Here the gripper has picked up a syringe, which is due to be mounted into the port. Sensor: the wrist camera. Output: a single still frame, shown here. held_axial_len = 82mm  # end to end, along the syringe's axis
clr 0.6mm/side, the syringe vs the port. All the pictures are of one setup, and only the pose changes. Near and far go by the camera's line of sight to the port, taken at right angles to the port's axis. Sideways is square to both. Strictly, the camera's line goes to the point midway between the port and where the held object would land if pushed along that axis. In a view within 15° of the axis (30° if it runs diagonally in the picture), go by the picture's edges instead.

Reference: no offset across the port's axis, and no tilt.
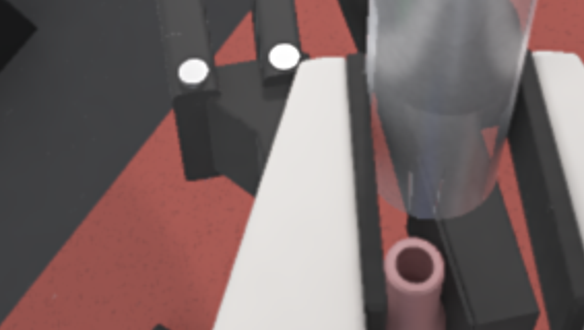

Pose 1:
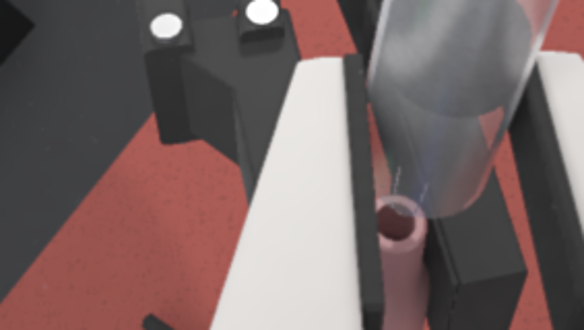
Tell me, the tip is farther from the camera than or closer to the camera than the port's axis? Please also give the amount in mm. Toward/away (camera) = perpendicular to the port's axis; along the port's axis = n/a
0.5 mm farther
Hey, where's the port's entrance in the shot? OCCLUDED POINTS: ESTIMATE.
(395, 221)

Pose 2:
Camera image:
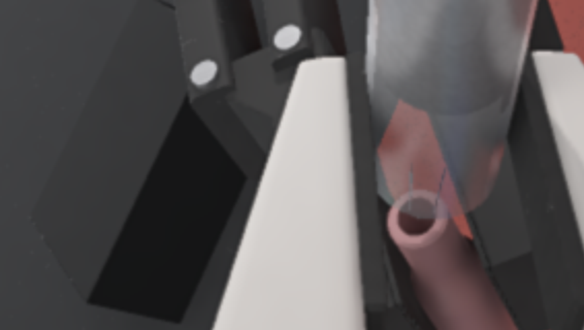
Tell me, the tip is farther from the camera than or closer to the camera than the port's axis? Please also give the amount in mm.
1.4 mm closer
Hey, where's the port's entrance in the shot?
(416, 216)

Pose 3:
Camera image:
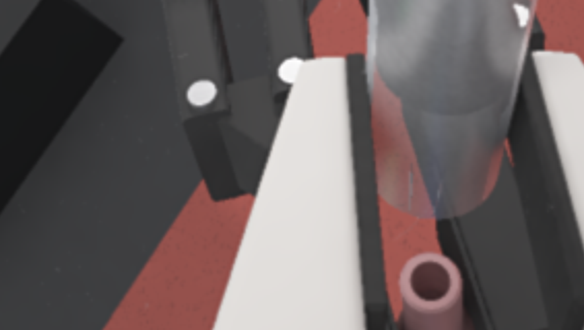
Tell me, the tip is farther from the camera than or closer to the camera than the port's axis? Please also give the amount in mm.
3.8 mm farther
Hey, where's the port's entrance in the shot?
(430, 280)

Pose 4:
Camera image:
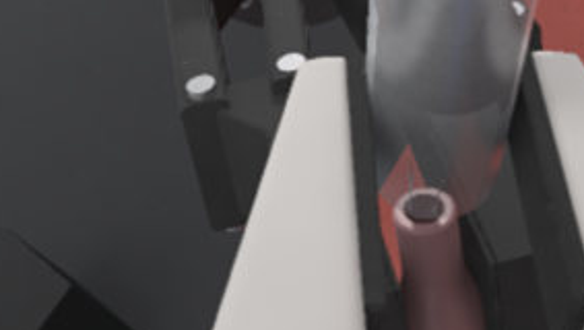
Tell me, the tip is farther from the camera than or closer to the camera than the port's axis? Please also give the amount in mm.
0.4 mm closer
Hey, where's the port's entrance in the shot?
(423, 208)

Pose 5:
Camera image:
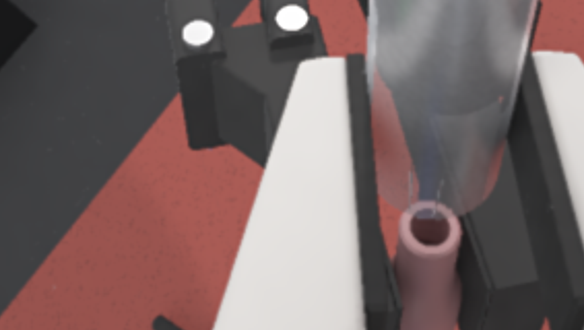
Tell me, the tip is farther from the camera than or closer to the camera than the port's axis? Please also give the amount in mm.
0.7 mm closer
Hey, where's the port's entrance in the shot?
(430, 227)

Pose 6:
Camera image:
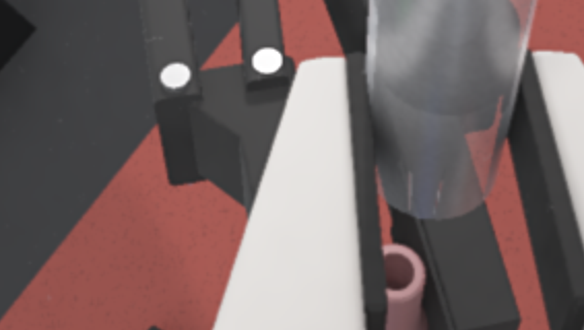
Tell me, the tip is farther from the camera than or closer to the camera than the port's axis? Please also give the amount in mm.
1.5 mm farther
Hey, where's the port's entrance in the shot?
(395, 271)

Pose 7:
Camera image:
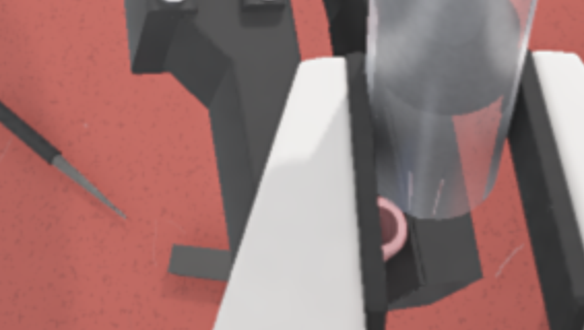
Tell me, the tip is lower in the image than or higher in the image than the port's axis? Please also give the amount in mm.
1.9 mm lower
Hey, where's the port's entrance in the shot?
(380, 225)
